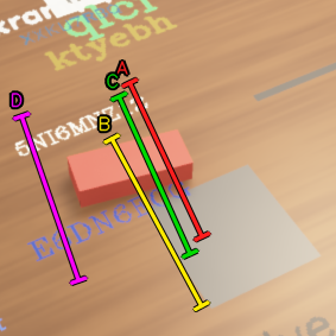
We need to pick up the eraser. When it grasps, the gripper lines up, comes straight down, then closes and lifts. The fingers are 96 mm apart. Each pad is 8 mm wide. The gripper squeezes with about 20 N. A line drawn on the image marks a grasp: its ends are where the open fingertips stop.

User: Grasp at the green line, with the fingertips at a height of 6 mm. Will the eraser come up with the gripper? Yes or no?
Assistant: Yes
